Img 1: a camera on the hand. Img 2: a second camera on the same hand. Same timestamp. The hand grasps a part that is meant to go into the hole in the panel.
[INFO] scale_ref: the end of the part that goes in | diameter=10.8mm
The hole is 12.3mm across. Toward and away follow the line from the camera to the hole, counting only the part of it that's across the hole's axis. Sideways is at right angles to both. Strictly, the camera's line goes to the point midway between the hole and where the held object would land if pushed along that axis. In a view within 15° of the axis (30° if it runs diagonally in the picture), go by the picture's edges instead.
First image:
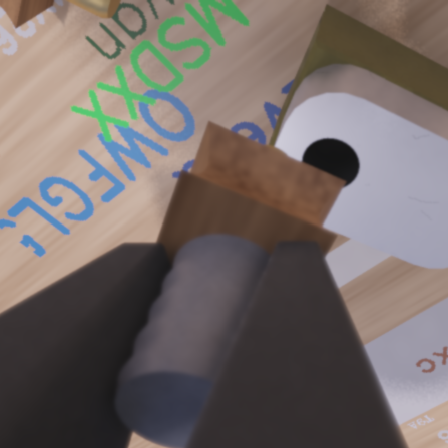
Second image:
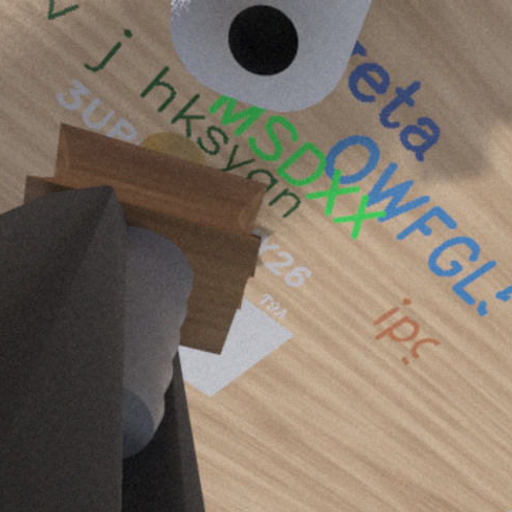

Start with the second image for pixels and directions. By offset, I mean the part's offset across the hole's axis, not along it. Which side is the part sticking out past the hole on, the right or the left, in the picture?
left
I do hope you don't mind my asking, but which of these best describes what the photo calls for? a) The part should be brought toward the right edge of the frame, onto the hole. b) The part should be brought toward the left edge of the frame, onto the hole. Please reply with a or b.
a
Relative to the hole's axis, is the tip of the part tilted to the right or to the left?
left
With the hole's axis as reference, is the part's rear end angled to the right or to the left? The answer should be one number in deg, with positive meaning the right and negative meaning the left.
2
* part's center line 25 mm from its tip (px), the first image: [233, 263]
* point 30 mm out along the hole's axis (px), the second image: [241, 113]
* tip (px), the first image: [266, 170]
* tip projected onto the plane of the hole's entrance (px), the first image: [287, 107]
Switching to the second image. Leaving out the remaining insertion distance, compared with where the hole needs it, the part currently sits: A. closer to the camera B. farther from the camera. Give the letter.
B
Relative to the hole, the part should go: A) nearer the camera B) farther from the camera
A
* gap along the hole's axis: 27 mm
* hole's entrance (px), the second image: [263, 41]
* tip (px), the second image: [172, 160]
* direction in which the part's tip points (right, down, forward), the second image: [-0.01, -0.63, 0.78]
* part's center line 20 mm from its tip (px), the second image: [146, 235]
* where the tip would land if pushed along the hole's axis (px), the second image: [202, 91]
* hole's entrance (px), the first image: [330, 164]
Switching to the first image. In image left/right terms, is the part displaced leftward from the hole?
Yes
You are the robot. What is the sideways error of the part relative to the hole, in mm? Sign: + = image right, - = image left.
-11 mm
